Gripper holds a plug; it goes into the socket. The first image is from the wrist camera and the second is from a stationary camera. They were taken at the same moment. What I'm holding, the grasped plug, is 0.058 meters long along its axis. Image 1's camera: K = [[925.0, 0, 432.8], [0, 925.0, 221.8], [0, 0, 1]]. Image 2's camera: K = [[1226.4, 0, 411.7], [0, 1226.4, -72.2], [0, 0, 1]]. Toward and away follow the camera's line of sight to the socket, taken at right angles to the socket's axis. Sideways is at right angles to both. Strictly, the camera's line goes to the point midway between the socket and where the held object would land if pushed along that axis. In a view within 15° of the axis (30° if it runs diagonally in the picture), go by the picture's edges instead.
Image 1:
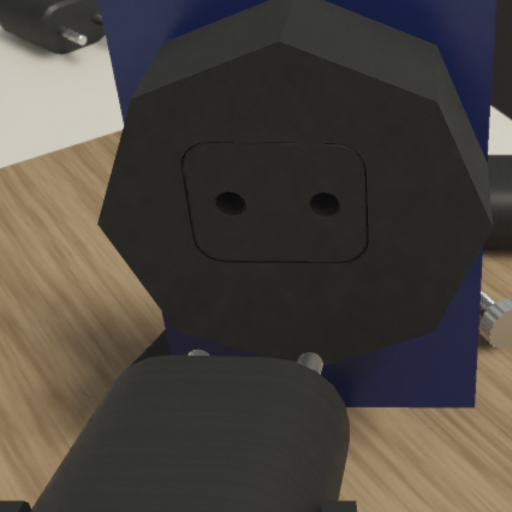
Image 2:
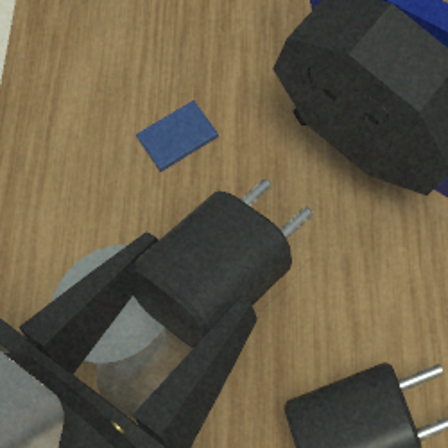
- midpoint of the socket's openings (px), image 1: [277, 205]
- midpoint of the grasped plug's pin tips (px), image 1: [255, 360]
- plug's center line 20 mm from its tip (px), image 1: [226, 431]
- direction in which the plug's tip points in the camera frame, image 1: [0.04, -0.40, 0.92]
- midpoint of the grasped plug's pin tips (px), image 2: [288, 196]
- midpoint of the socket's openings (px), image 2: [350, 107]
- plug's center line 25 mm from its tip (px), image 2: [238, 242]
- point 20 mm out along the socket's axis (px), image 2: [316, 147]
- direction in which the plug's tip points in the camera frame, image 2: [0.60, -0.48, 0.64]
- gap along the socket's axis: 38.6 mm
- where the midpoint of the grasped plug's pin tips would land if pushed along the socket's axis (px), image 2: [353, 117]
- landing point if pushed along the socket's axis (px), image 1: [285, 229]
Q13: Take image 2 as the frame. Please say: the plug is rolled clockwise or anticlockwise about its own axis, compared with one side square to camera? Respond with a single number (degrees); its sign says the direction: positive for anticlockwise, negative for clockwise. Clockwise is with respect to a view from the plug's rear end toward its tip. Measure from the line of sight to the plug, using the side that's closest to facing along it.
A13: +28
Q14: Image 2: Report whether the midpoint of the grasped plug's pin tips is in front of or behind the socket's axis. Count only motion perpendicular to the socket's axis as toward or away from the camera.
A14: behind
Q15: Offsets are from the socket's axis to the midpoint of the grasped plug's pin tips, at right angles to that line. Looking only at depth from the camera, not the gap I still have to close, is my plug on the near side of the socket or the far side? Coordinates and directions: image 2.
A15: It's on the far side.
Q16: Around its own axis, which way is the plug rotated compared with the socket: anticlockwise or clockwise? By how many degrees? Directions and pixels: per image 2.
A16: 1 degree anticlockwise
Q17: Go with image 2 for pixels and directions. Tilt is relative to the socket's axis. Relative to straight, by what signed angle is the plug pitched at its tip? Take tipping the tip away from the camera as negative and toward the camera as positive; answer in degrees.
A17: -9°
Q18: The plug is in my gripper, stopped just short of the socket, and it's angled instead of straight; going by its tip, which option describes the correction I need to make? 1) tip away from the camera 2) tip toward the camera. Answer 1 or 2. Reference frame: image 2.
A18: 2
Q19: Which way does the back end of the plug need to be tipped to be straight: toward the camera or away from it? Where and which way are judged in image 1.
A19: The back end needs to be tipped away from the camera.
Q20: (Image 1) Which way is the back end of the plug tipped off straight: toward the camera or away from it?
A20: The back end is tipped toward the camera.
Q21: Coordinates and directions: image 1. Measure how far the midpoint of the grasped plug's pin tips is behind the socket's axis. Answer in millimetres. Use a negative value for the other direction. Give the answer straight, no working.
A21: +5.5
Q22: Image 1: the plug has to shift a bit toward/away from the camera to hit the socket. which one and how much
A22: toward, 5.5 mm
